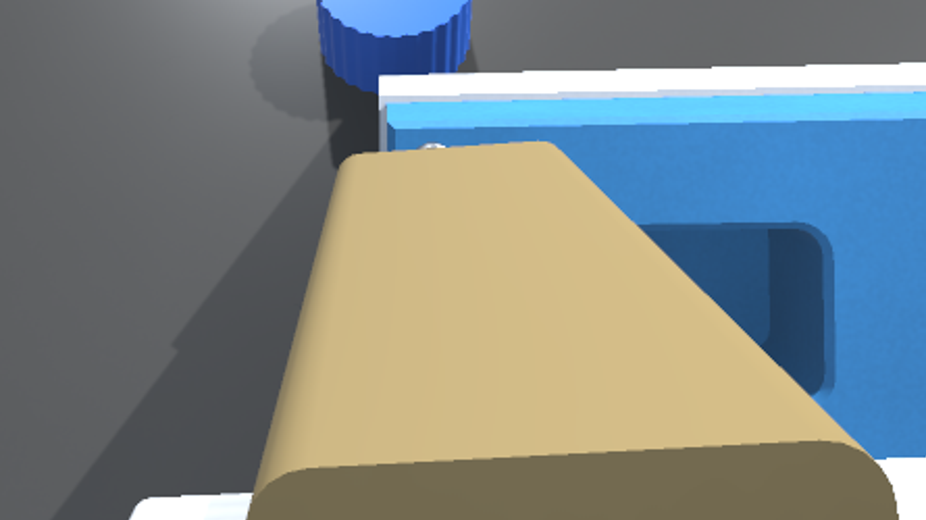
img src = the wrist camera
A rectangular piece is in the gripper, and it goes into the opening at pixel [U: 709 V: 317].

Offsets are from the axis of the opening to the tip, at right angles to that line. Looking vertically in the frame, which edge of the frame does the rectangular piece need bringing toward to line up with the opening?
The bottom edge
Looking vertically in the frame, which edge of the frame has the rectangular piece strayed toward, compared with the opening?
The top edge
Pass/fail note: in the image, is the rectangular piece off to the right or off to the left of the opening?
Off to the left
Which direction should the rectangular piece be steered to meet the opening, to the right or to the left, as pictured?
It should be steered to the right.
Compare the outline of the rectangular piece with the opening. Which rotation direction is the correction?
Clockwise
